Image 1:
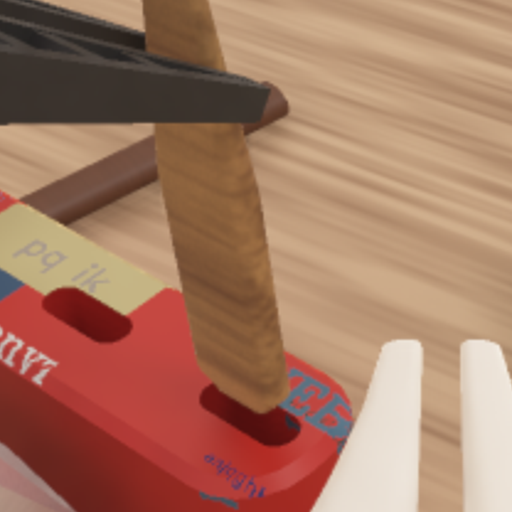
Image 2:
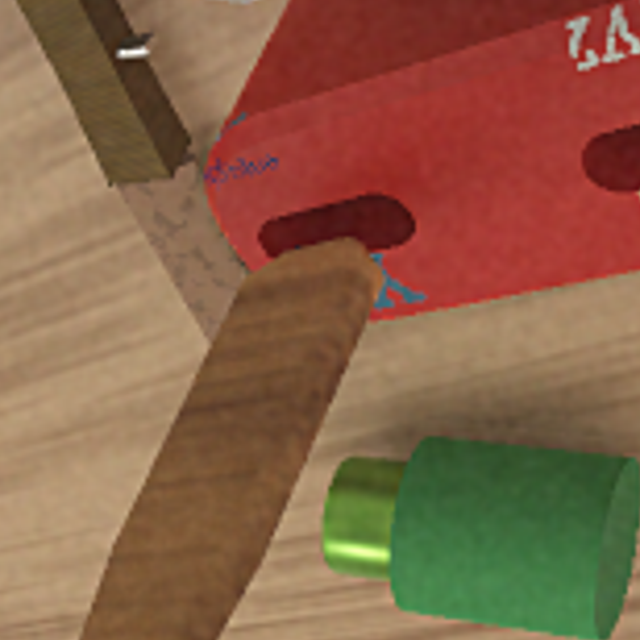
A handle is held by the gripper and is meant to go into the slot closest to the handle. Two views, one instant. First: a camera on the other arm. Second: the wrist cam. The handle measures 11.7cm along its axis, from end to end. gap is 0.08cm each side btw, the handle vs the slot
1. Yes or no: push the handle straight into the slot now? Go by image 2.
Yes. It's lined up and straight, so push it straight in.

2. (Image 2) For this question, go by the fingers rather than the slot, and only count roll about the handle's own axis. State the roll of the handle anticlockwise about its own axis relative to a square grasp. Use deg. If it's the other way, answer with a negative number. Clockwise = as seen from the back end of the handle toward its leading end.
0
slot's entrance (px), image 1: [249, 412]
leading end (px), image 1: [246, 395]
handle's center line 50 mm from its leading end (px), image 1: [195, 113]
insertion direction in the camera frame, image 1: [0.04, 0.78, 0.63]
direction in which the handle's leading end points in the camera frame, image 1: [0.04, 0.78, 0.63]
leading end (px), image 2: [323, 256]
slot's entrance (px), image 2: [334, 232]
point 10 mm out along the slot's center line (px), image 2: [302, 300]
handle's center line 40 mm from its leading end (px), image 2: [183, 559]
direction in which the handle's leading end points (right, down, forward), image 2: [0.38, -0.81, 0.44]
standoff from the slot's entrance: 3.6 mm
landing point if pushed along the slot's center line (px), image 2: [334, 232]
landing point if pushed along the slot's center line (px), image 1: [249, 412]
